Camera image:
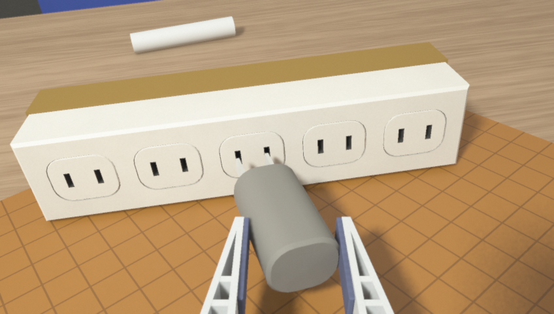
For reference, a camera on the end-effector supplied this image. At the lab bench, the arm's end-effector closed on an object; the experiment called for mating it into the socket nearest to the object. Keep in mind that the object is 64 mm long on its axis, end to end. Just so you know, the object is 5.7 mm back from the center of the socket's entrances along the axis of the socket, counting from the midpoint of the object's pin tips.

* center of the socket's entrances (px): (252, 155)
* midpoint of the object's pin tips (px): (251, 161)
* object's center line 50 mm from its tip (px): (290, 238)
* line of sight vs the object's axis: 36°
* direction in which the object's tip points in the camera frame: [-0.31, -0.52, 0.80]
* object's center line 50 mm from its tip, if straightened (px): (263, 244)
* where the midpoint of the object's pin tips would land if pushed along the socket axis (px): (250, 154)

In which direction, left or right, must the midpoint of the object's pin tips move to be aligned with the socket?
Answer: right

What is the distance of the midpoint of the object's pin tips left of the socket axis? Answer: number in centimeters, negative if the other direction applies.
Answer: 0.08

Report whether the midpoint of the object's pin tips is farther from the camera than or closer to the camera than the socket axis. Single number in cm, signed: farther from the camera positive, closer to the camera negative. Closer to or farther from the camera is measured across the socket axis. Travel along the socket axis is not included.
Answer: -0.10

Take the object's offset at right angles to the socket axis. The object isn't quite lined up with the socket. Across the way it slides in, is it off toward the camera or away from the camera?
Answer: toward

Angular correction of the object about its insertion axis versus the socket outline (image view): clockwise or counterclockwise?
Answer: counterclockwise

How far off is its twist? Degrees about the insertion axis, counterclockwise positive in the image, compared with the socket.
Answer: -4

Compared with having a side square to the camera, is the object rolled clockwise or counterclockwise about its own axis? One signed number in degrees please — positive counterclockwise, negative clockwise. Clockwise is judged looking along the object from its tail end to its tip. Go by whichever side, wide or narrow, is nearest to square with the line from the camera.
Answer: -20

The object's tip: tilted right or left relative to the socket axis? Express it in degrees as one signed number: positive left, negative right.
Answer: 11

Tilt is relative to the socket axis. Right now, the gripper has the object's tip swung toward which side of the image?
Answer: Left
